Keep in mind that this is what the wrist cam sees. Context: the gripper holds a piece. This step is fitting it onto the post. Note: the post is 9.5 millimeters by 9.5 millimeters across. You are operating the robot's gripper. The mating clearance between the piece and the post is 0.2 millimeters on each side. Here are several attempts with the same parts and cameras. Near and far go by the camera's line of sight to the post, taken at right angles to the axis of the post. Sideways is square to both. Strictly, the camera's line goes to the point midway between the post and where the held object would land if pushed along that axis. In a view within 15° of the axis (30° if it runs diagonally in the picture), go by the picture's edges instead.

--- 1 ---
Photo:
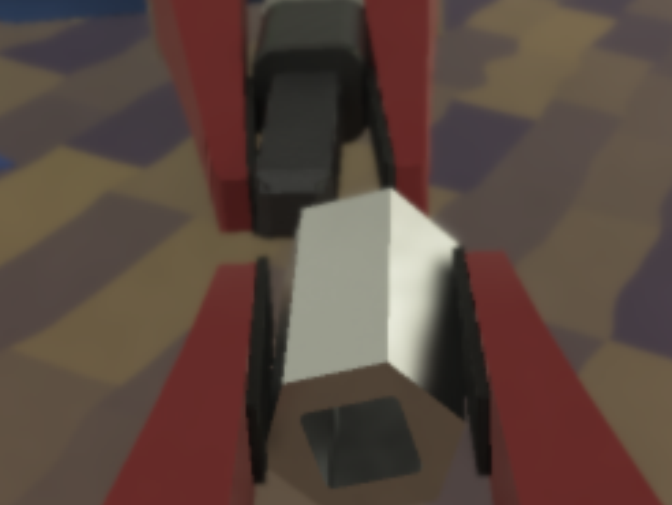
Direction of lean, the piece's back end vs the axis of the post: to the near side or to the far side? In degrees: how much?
far side, 2.9°
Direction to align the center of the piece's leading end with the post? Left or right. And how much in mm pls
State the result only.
left, 9.2 mm

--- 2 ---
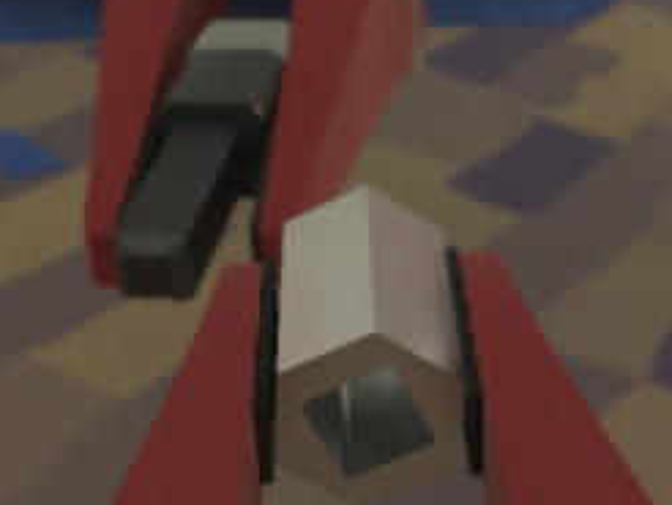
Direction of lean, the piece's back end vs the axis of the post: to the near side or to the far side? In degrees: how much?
near side, 6.1°
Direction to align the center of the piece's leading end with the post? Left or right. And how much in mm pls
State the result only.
left, 22.6 mm

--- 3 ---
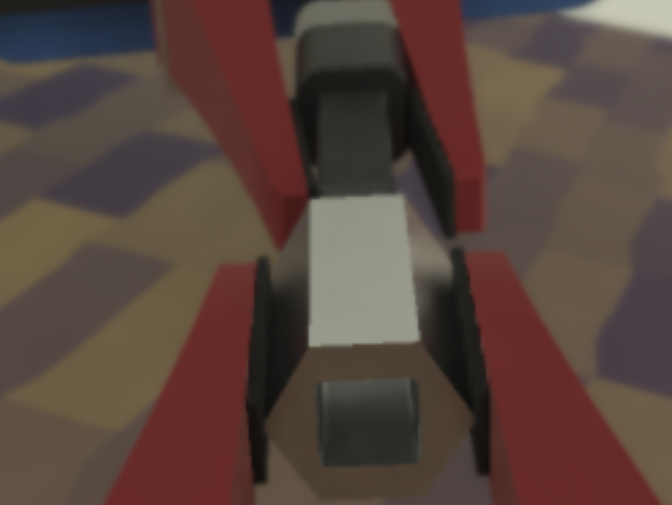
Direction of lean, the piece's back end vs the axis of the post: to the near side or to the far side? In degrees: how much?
0.0°
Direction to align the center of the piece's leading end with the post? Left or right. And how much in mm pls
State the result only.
0.0 mm

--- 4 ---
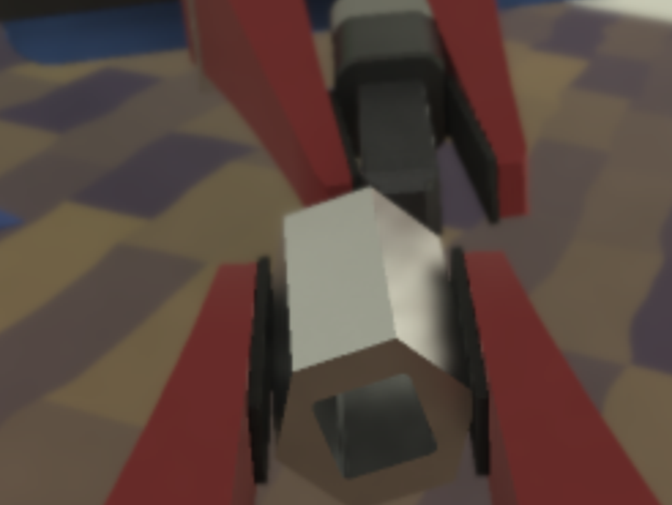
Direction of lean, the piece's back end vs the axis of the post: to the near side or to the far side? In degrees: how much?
far side, 1.2°
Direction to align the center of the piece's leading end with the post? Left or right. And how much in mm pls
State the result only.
right, 6.4 mm

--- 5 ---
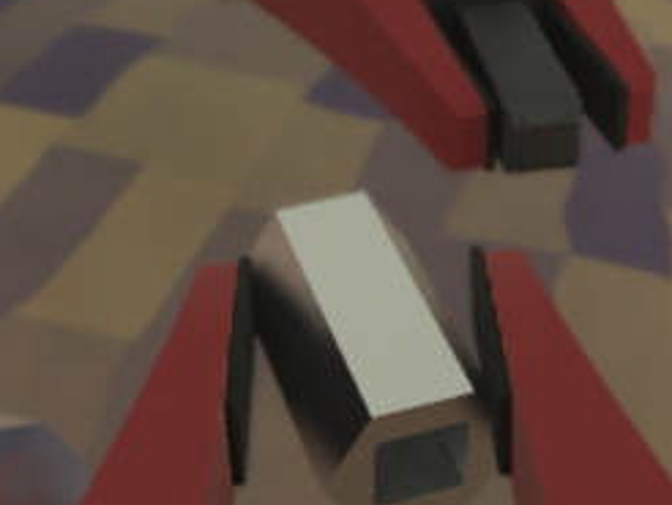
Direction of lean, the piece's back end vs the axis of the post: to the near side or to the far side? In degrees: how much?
far side, 12.2°
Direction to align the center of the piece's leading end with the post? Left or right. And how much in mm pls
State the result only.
right, 29.1 mm

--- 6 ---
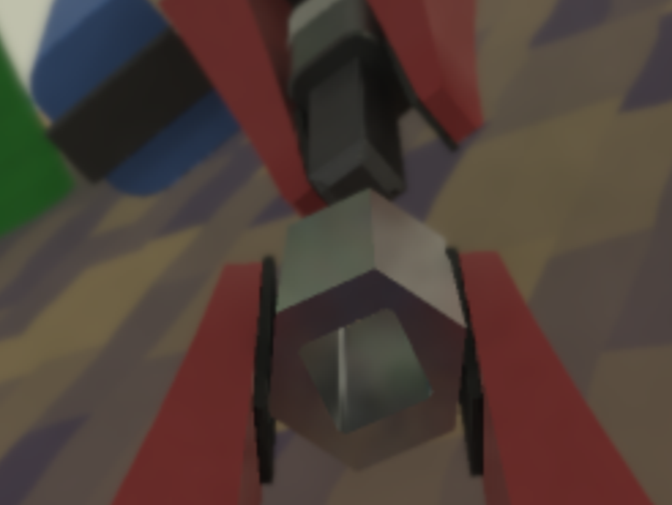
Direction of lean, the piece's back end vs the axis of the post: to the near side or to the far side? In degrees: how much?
near side, 11.9°
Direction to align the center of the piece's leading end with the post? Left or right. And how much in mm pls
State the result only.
0.0 mm

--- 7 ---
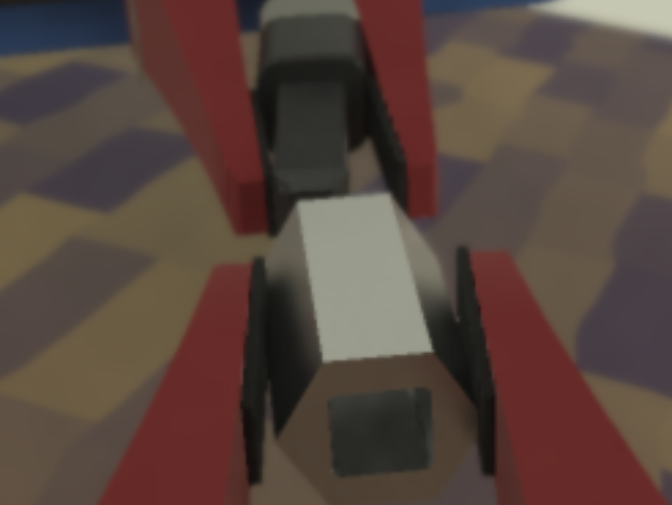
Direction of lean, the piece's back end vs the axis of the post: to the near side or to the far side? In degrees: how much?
far side, 2.5°
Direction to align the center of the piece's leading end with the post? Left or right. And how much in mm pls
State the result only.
left, 4.1 mm

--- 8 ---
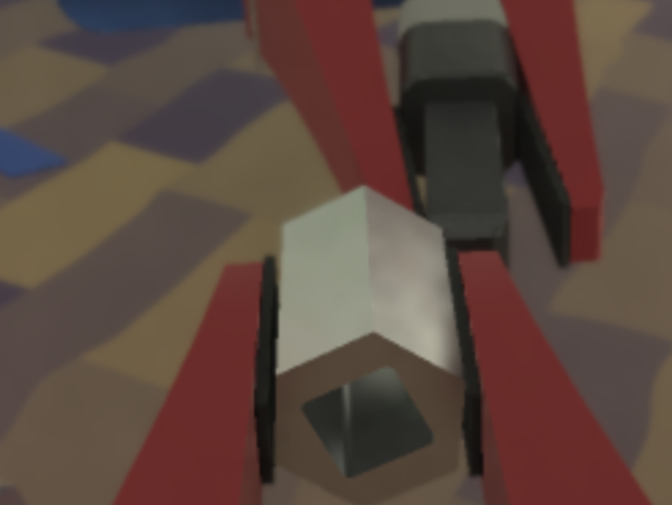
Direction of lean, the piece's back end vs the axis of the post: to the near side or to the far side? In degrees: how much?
near side, 3.4°
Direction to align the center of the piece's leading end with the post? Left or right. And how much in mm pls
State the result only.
right, 12.3 mm
